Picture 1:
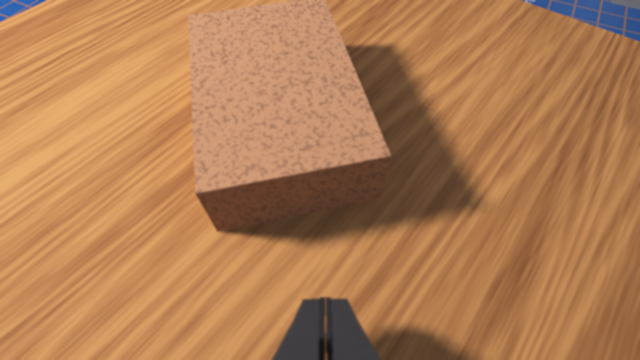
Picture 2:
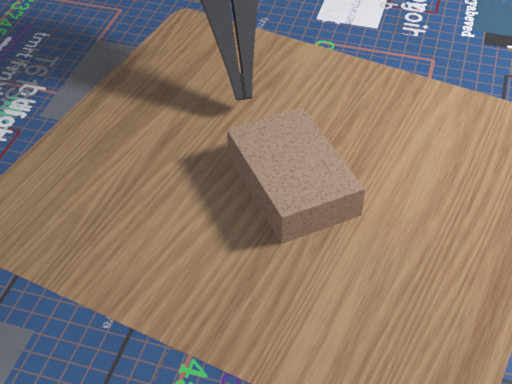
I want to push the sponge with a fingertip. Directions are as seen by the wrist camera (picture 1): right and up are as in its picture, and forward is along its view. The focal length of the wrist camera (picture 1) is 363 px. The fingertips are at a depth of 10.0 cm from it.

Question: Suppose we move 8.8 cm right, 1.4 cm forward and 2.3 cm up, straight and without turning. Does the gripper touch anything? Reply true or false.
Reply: false

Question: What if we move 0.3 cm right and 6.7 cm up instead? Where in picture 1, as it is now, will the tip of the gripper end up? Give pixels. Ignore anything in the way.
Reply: [334, 75]

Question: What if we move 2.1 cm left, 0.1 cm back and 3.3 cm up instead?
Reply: [248, 198]
